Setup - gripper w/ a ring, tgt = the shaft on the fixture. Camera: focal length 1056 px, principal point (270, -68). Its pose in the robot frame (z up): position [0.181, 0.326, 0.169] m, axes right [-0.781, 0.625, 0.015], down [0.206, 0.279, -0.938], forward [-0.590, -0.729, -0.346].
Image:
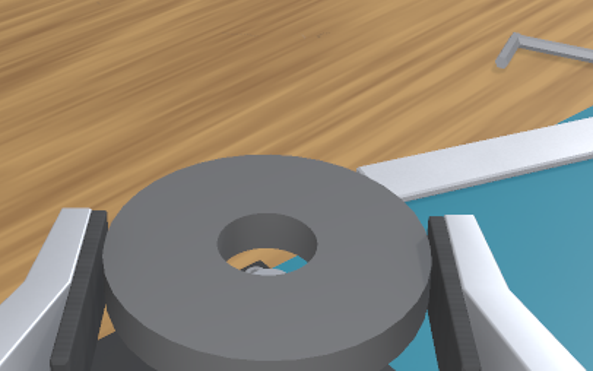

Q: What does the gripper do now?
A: It's lined up and straight, so slide it straight on.
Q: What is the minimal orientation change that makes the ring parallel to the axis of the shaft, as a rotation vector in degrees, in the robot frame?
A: [0, 0, 0]
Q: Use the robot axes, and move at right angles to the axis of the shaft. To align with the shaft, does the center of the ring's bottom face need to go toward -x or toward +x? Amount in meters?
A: -x, 0.0009 m
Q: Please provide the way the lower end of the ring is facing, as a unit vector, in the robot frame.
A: [0.00, 0.00, -1.00]
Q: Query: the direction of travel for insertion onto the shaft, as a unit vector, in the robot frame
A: [0.00, 0.00, -1.00]
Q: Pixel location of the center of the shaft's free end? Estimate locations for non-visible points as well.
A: (270, 283)
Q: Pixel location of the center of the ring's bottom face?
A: (266, 279)
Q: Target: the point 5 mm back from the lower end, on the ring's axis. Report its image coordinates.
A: (267, 252)
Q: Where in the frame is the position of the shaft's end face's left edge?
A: (246, 283)
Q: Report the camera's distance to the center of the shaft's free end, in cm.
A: 17.4 cm
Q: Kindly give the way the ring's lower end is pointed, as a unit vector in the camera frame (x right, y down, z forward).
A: [-0.01, 0.94, 0.35]
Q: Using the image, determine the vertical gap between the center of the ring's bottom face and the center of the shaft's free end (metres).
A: 0.0015 m
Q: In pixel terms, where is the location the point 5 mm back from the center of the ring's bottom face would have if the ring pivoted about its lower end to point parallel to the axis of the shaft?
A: (267, 252)
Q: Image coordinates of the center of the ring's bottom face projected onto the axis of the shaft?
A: (270, 276)
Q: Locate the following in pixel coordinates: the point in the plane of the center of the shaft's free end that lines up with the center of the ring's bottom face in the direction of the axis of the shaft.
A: (266, 287)
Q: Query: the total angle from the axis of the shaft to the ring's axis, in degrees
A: 0°
